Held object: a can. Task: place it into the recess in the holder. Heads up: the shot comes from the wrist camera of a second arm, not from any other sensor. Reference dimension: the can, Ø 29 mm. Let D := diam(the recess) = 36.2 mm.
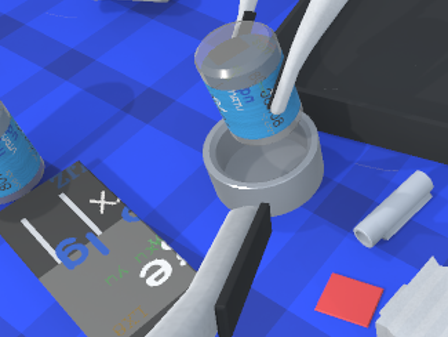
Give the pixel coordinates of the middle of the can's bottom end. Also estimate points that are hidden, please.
[267, 120]

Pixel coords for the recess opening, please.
[260, 142]

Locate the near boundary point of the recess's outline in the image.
[269, 176]

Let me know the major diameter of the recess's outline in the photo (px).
94 px

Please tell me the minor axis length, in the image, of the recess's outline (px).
66 px

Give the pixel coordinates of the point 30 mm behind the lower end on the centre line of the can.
[241, 62]

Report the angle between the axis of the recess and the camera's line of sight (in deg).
43.8°

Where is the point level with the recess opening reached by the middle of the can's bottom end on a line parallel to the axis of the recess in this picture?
[271, 134]

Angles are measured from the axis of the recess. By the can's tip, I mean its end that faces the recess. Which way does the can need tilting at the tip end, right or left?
Left

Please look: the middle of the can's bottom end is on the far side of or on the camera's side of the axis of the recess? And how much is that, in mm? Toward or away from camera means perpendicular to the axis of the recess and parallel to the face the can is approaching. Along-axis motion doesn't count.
far side, 2.9 mm

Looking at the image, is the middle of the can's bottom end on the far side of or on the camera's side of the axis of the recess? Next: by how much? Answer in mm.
far side, 2.9 mm
